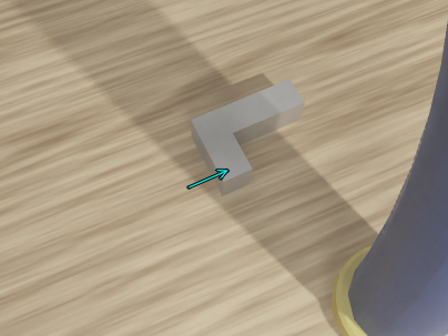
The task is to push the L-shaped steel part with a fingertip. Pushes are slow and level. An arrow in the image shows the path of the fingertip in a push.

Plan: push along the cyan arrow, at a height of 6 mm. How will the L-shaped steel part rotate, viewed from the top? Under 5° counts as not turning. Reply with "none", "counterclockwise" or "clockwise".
counterclockwise
